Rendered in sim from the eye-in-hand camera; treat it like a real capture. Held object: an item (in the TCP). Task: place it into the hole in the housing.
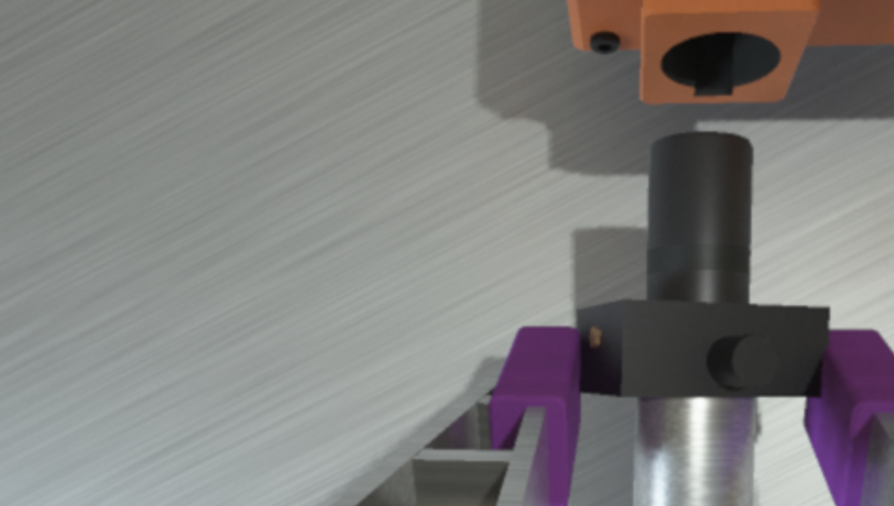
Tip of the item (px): [700, 145]
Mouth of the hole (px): [719, 62]
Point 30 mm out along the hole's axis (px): [717, 271]
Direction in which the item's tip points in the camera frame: [0.01, -1.00, -0.05]
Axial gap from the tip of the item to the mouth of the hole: 11 mm
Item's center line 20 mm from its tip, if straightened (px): [698, 283]
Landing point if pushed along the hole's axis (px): [701, 67]
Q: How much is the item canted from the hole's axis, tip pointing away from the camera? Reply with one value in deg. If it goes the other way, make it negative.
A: -6
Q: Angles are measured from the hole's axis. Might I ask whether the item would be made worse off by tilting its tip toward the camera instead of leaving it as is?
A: Yes
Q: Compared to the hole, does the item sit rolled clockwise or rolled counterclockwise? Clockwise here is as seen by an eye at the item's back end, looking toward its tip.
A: Clockwise
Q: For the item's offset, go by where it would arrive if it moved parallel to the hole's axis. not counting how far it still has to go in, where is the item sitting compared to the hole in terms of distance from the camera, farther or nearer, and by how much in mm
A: farther, 1 mm
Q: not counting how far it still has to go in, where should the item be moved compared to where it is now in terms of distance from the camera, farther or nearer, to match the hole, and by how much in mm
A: nearer, 1 mm
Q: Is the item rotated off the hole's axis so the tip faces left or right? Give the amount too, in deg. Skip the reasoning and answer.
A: 0°
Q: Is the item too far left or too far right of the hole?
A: left
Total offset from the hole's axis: 3 mm
